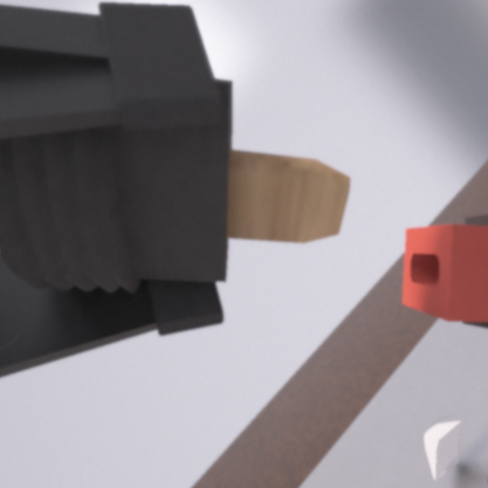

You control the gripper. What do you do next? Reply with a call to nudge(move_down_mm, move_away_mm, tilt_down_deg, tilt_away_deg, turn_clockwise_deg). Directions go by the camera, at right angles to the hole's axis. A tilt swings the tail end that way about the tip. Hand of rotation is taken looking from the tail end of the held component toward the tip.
nudge(13.6, 8.0, 1, 0, 37)
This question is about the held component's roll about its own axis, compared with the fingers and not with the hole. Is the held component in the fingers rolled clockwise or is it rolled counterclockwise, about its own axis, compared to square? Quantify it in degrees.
0°
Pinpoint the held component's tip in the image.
(343, 206)
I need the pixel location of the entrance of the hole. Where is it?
(423, 269)
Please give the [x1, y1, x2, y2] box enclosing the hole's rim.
[409, 253, 439, 287]
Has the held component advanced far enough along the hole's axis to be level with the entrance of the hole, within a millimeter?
no
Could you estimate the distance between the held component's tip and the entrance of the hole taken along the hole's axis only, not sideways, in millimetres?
21.1
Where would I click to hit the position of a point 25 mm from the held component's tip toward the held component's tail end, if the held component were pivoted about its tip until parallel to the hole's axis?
(220, 198)
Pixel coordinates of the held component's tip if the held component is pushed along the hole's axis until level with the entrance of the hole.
(435, 212)
